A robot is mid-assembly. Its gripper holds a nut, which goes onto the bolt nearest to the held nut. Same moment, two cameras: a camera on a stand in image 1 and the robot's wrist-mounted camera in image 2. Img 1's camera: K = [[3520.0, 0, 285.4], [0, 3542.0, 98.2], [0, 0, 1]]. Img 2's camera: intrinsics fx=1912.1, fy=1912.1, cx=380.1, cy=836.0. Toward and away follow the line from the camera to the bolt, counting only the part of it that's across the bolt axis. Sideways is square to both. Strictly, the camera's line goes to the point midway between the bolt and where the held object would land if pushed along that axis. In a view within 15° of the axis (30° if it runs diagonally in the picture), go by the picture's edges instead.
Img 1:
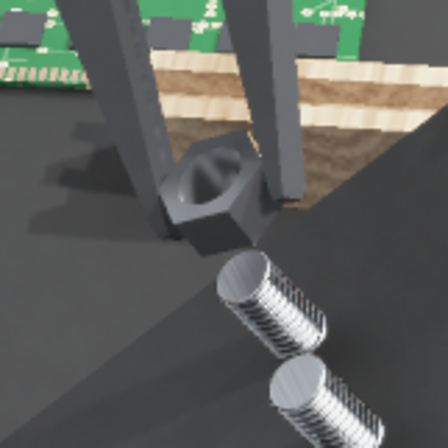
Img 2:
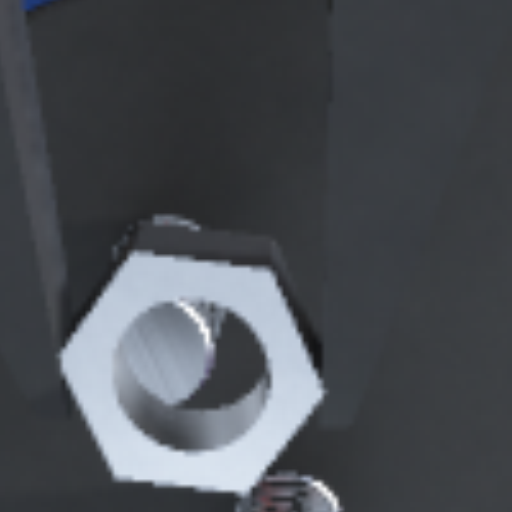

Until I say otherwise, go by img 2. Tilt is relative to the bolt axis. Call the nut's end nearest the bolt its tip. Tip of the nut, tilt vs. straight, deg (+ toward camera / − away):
-5°
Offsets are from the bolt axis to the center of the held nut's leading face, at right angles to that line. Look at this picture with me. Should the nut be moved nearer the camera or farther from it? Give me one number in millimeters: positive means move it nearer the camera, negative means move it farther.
-6 mm
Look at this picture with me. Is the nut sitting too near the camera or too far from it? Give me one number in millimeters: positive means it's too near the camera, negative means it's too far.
+6 mm
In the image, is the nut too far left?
No
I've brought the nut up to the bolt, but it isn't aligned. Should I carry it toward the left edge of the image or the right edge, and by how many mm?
The left edge, 3 mm
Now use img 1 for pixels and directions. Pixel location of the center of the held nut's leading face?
(238, 211)
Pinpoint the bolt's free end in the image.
(241, 276)
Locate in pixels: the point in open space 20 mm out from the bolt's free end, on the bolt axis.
(170, 203)
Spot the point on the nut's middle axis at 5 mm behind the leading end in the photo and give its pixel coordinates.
(221, 190)
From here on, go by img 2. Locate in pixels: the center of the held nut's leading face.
(198, 338)
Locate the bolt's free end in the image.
(150, 352)
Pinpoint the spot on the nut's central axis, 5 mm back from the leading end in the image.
(194, 360)
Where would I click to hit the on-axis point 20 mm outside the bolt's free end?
(122, 467)
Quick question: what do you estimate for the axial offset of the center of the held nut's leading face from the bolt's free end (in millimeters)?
9 mm
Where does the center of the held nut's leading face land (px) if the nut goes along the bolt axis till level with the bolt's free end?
(207, 294)
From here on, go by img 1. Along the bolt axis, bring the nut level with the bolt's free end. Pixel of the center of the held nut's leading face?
(268, 241)
